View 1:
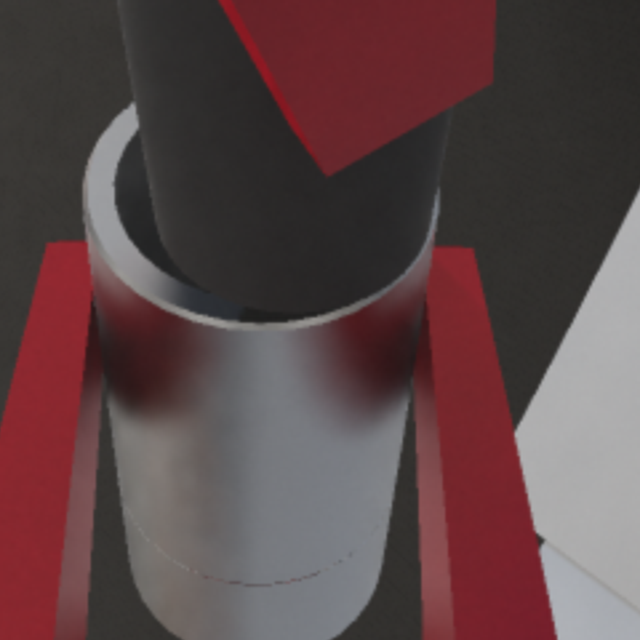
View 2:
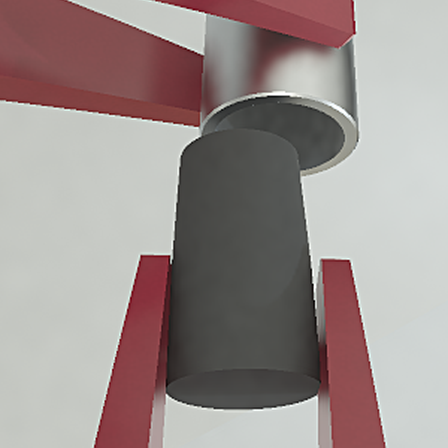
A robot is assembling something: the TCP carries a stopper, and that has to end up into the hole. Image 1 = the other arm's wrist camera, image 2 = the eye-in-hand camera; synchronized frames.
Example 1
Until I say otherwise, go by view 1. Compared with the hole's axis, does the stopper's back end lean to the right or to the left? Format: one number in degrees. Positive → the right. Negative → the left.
-1.2

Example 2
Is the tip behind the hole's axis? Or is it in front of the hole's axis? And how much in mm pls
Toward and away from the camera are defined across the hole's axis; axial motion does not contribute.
6.5 mm in front

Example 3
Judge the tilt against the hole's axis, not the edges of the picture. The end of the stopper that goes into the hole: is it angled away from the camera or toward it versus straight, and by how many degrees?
Toward the camera, 2.2°

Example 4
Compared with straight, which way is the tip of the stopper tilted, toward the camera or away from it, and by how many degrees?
Toward the camera, 2.2°

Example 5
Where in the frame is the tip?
(293, 205)

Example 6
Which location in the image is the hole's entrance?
(260, 183)

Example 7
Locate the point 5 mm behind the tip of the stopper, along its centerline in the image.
(293, 157)

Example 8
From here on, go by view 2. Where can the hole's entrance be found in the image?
(279, 140)

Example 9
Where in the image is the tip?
(239, 160)

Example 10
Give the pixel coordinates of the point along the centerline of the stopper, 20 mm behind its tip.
(241, 267)

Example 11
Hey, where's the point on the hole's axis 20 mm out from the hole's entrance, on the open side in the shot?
(278, 243)

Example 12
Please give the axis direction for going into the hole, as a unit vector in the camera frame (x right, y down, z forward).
[0.03, -0.92, 0.40]

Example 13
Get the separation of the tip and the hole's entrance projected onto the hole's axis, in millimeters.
4.9

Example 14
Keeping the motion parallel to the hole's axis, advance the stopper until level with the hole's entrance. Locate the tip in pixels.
(239, 136)

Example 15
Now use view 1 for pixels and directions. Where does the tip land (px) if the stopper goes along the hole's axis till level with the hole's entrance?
(291, 248)
